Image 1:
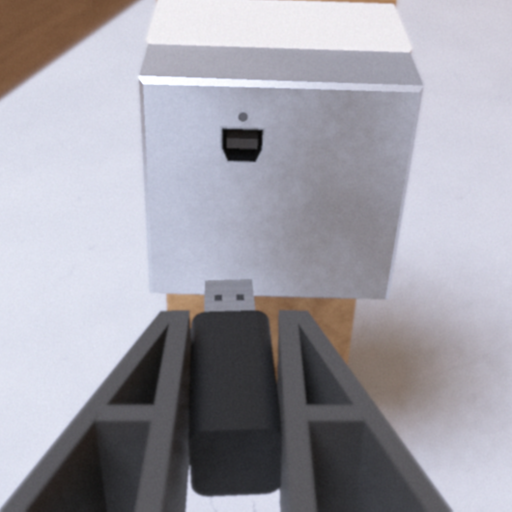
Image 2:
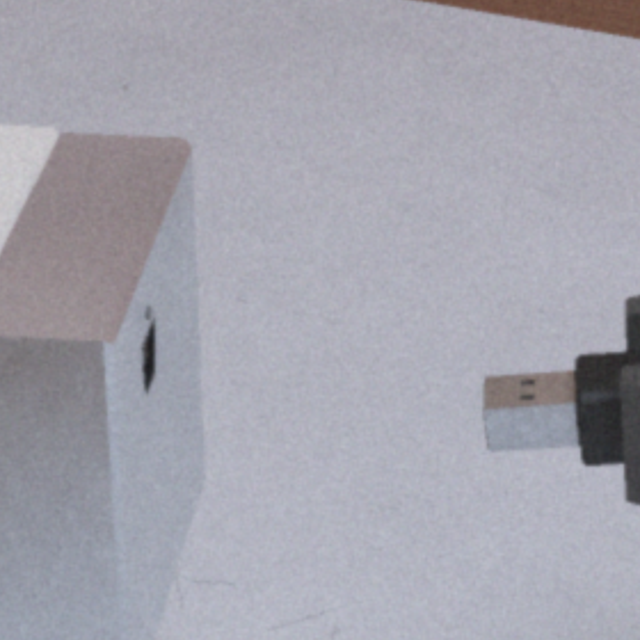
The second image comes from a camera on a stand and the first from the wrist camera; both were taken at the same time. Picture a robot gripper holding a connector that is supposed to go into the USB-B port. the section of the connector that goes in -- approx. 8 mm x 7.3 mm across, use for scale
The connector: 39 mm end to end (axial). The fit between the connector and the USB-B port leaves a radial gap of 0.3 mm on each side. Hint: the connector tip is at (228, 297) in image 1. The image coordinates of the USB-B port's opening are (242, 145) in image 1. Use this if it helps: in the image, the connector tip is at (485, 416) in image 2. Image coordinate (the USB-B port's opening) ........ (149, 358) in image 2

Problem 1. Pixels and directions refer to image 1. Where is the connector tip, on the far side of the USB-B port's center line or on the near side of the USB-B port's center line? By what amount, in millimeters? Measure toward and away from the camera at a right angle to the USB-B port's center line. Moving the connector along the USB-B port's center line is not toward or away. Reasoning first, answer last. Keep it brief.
Image 1: tip at (228, 297), USB-B port at (242, 145)
Image 2: tip at (485, 416), USB-B port at (149, 358)
Let g be the gap along the axis, d the offset away from image 1's camera, and s the offset to the right in image 1
s ≈ -1.5 mm
In image 1 it looks 25.8 mm out along the axis: 0.48 g + 0.88 d + 0.01 s = 25.8
In image 2 it looks 43.5 mm out along the axis: 0.98 g + 0.09 d + 0.16 s = 43.5
Solving: g = 44.2 mm, d = 5.3 mm
So: Far side, 5.3 mm
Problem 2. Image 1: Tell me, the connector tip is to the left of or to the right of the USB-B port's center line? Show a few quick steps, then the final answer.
Tip at (228, 297), USB-B port at (242, 145)
Gap along the axis ≈ 44.0 mm
Pushed straight in, it lands at (234, 167)
Its miss has a component of 7.2 px left
Scale that way ≈ 4.7 px/mm
Offset = 7.2 / 4.7 = 1.5 mm
So: Left
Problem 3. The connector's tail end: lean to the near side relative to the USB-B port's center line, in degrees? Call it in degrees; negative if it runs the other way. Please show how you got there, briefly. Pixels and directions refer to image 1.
If it were straight, the connector would be seen about 39° from end-on
It's seen about 33° from end-on
Its tail end leans 39 - 33 = 6° to the near side, so its tip points to the far side
So: 6
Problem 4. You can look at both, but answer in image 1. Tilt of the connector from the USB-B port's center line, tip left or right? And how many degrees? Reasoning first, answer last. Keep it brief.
Tip at (228, 297)
30 mm back along its center line: (234, 416)
If it were straight, that would be at (223, 432)
The difference has a component of 10.6 px right
At about 7.19 px/mm, that's 10.6 / 7.19 = 1.5 mm
Its tail end leans asin(1.5 / 30) = 3° that way, so its tip points left
So: Left, 3 degrees
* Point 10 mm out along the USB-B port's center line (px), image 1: (241, 169)
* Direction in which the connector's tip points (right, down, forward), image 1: [-0.05, -0.48, 0.88]
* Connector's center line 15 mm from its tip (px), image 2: (601, 408)
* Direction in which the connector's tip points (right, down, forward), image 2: [-1.00, 0.07, 0.04]
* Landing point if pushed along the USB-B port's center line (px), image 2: (148, 400)
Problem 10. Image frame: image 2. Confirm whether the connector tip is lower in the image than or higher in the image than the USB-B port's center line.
Lower
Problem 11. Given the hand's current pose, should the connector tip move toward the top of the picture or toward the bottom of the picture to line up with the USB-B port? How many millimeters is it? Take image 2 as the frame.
Up, 5.5 mm
